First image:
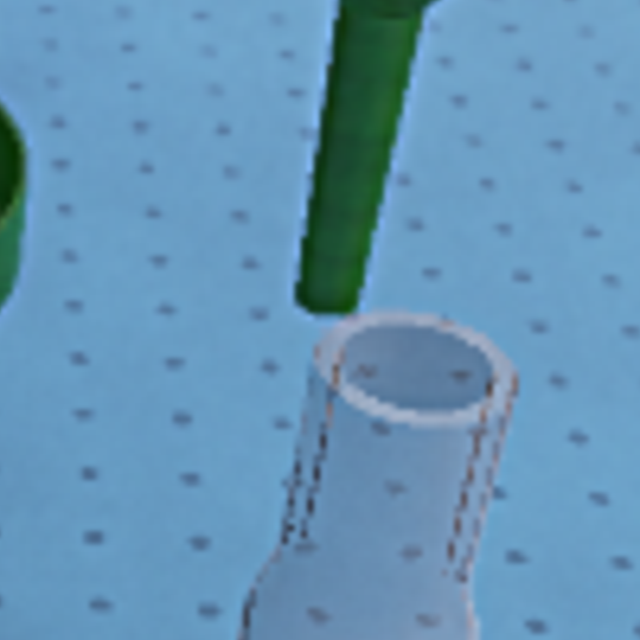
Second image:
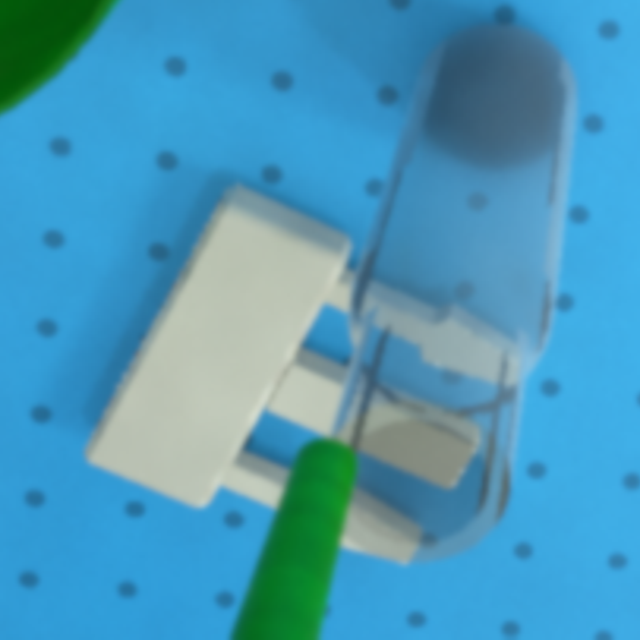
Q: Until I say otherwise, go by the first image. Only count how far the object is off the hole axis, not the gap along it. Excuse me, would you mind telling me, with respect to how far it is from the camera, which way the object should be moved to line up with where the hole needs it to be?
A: Nearer the camera
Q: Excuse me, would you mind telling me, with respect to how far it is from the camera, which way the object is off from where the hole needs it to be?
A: Too far from the camera
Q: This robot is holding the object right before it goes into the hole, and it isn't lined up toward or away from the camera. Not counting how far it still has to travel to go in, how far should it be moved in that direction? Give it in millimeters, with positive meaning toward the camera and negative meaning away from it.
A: +1.6 mm
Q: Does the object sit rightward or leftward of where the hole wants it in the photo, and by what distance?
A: Leftward, 7.9 mm
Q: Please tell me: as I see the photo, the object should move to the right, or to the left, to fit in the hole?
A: To the right
